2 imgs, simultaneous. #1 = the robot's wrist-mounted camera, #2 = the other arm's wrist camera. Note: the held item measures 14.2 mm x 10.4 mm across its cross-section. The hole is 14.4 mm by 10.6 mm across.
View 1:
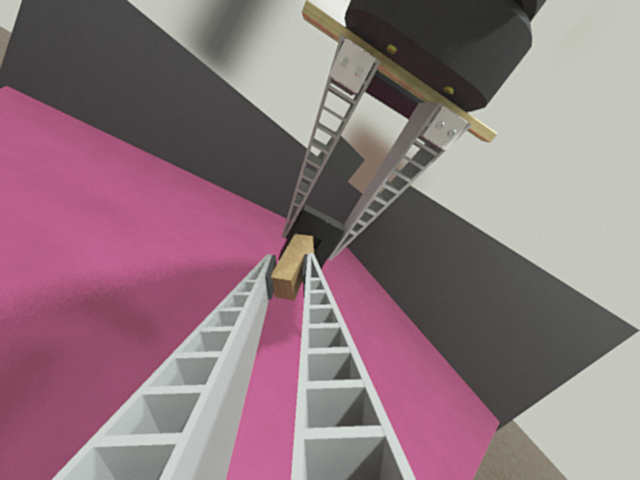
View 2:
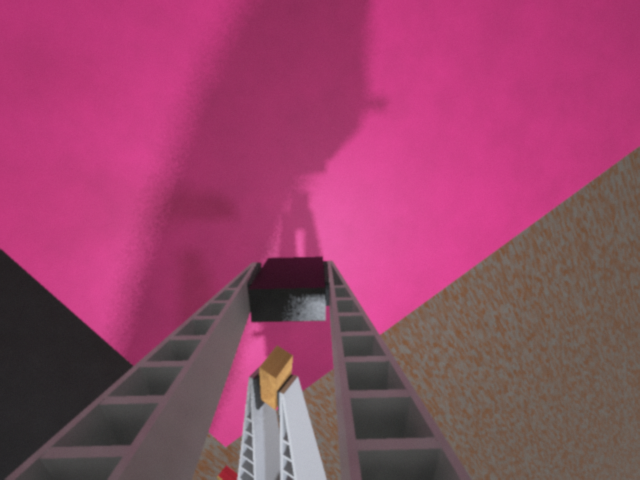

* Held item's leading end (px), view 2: (276, 361)
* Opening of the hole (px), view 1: (310, 245)
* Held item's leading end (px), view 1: (304, 245)
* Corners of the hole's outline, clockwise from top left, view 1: (308, 233), (322, 240), (312, 256), (299, 250)
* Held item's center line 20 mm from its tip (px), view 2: (276, 380)
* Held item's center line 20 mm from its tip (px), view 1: (293, 267)
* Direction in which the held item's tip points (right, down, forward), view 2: [0.11, -0.82, -0.56]
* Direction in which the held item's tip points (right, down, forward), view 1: [0.25, -0.58, 0.77]
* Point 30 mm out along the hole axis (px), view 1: (310, 264)

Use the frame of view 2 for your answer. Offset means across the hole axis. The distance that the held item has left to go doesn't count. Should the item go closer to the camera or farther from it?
Farther

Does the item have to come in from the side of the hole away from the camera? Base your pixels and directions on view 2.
No

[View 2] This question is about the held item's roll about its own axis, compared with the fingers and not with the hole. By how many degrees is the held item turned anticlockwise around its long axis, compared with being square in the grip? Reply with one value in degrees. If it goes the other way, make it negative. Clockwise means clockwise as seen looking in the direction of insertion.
2
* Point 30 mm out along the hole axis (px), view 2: (295, 348)

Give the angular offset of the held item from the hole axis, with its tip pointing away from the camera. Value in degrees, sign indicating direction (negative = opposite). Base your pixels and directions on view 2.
-21

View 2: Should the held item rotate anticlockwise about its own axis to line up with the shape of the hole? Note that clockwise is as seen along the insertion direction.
No

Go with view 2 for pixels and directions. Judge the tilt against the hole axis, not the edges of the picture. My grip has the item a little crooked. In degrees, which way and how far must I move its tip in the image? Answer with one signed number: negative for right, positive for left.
4°

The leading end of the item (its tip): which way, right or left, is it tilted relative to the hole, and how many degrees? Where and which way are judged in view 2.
Right, 4°
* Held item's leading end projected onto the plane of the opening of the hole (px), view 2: (272, 309)
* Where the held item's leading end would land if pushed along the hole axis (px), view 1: (305, 228)
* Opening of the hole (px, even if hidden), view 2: (293, 299)

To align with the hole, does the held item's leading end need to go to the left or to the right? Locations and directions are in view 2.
Right

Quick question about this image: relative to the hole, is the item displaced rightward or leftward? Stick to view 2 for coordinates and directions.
It's displaced leftward.
